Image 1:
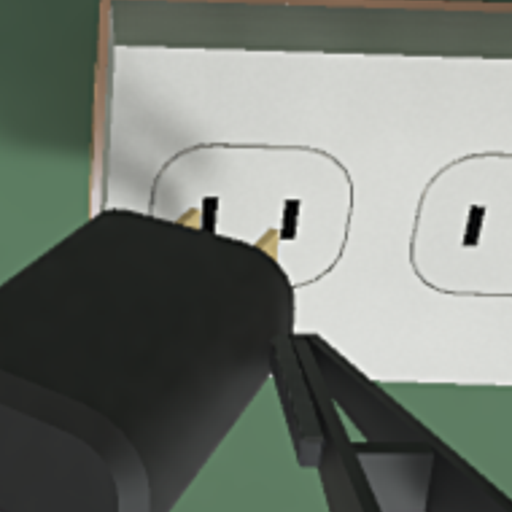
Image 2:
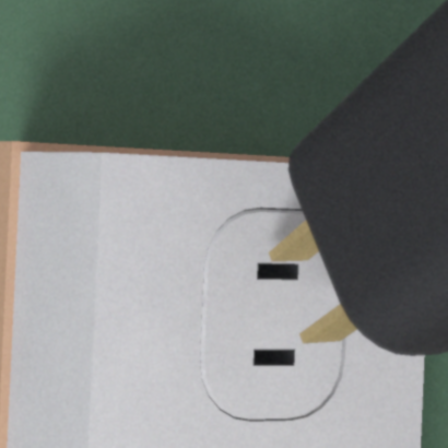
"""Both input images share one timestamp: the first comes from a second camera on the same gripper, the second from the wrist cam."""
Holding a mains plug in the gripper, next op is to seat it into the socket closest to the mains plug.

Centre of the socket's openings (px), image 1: (249, 218)
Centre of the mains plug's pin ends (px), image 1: (234, 235)
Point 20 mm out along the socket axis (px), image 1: (273, 287)
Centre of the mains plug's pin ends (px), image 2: (302, 297)
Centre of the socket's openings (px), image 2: (276, 314)
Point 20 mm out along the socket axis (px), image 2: (372, 335)
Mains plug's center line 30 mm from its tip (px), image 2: (439, 191)
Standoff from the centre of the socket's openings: 5.7 mm
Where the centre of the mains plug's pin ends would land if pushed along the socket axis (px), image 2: (276, 292)
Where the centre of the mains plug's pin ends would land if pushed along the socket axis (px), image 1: (228, 218)

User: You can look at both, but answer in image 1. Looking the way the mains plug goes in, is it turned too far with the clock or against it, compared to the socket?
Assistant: Against it

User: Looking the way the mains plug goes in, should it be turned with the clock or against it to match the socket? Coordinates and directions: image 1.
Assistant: With it

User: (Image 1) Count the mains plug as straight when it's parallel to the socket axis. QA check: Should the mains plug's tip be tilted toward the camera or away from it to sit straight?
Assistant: The tip should be tilted 12° toward the camera.

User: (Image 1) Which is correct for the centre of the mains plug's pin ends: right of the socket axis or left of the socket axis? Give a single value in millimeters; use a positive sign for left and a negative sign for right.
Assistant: 3.0

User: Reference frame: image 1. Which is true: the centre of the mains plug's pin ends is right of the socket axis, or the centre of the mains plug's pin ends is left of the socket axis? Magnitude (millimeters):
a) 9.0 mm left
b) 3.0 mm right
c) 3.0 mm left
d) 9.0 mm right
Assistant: c

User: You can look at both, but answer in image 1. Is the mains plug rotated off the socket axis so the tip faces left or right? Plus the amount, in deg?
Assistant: Right, 30°

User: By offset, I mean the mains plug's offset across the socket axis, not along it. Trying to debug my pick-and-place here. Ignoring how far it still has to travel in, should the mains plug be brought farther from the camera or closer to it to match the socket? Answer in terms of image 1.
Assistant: Farther

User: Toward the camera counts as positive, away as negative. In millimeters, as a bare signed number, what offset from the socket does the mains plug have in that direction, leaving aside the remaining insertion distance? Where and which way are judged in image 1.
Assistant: 1.1

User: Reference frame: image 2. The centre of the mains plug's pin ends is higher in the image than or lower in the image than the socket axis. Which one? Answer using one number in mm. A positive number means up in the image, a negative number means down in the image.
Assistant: 3.2
